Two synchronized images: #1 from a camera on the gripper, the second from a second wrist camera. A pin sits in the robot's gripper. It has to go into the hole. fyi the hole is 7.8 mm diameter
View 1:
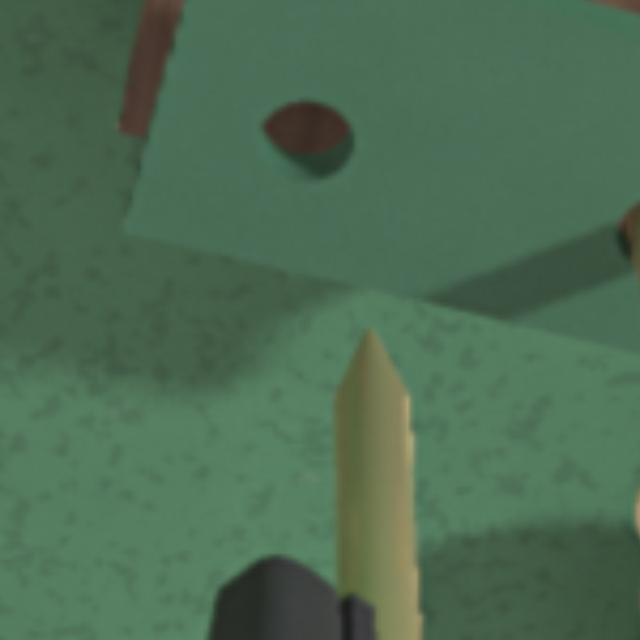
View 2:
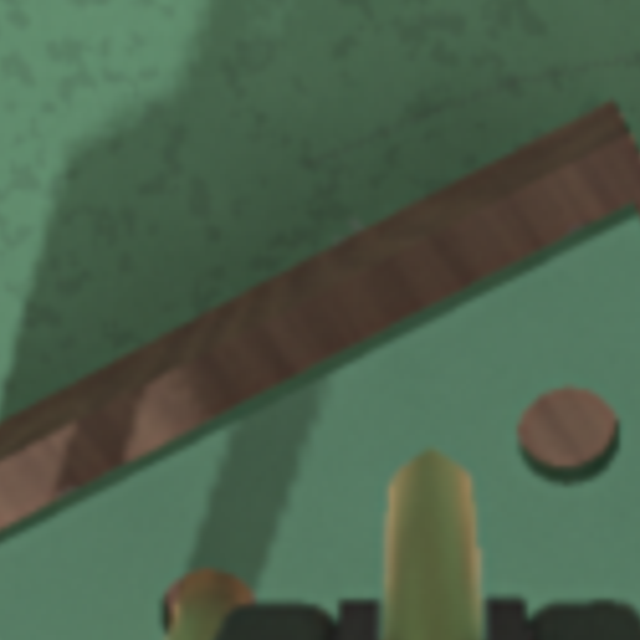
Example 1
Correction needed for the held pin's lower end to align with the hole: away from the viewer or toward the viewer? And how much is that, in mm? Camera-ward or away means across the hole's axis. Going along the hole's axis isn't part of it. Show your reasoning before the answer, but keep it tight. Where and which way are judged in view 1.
View 1: tip at x=369, y=331, hole at x=305, y=142
View 2: tip at x=431, y=452, hole at x=568, y=436
Let g be the gap along the axis, d the offset away from view 1's camera, and s the offset to the right in view 1
s ≈ 4.9 mm
In view 1 it looks 14.8 mm out along the axis: 0.54 g + 0.84 d - 0.02 s = 14.8
In view 2 it looks -0.5 mm out along the axis: 0.34 g - 0.77 d + 0.53 s = -0.5
Solving: g = 12.6 mm, d = 9.6 mm
=> 9.6 mm toward

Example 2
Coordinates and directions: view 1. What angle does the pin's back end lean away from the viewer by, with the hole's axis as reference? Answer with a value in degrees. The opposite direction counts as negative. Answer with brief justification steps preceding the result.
Tip at x=369, y=331
30 mm back along its center line: x=376, y=607
If it were straight, that would be at x=376, y=607
The difference has a component of 0.0 px toward the viewer
At about 10.29 px/mm, that's 0.0 / 10.29 = 0.0 mm
Its back end leans asin(0.0 / 30) = 0° that way
=> 0
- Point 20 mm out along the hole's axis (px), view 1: x=303, y=289
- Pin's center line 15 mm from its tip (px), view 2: x=431, y=534
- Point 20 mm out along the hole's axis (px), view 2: x=586, y=537
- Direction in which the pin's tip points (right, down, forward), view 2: [0.02, -0.33, 0.94]
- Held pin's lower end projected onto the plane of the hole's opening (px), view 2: x=430, y=394
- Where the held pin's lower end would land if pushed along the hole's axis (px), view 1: x=366, y=239
